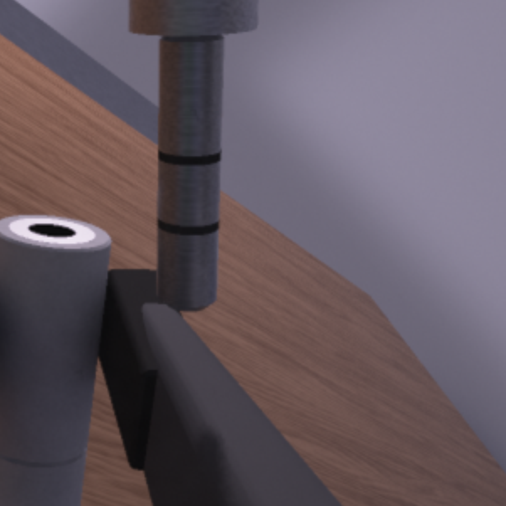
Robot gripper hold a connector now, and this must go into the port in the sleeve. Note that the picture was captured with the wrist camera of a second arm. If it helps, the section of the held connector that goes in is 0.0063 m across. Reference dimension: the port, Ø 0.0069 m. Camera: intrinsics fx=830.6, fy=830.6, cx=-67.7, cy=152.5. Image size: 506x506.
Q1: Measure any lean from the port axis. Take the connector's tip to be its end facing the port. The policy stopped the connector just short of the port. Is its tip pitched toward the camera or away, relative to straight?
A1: Its tip is pitched away from the camera.
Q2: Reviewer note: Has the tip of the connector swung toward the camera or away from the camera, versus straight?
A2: The tip has swung 4° away from the camera.
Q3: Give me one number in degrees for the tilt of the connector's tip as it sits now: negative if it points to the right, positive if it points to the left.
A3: -6°
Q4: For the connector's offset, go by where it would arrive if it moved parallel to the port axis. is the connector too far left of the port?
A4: no
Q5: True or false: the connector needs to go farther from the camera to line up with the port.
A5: True
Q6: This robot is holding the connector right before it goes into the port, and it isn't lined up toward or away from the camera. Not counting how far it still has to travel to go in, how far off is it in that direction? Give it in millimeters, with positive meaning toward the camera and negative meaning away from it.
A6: +23 mm
